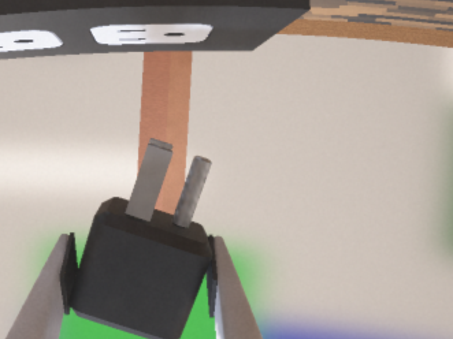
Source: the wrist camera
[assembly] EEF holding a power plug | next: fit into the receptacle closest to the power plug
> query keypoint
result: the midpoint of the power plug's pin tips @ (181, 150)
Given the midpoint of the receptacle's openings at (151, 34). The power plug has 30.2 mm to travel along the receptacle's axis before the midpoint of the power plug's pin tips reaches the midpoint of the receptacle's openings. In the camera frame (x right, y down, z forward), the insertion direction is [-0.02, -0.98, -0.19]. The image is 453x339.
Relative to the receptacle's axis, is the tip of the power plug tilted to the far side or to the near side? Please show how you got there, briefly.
If it were straight, the power plug would be seen about 92° from end-on
It's seen about 96° from end-on
Its rear end leans 96 - 92 = 4° to the far side, so its tip points to the near side
Answer: near side
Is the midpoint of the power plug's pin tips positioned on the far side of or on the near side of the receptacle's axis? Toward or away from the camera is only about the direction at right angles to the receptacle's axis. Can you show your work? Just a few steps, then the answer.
Tip at (181, 150), receptacle at (151, 34)
Gap along the axis ≈ 30.2 mm
Pushed straight in, it lands at (178, 29)
Its miss has a component of 4.3 px to the near side
Scale that way ≈ 0.71 px/mm
Offset = 4.3 / 0.71 = 6.1 mm
Answer: near side
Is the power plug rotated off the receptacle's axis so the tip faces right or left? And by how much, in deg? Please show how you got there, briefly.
Tip at (181, 150)
30 mm back along its center line: (143, 259)
If it were straight, that would be at (183, 267)
The difference has a component of 39.3 px left
At about 3.87 px/mm, that's 39.3 / 3.87 = 10.2 mm
Its rear end leans asin(10.2 / 30) = 20° that way, so its tip points right
Answer: 20 deg right
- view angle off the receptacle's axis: 80 deg
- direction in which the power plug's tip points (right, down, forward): [0.31, -0.91, -0.27]
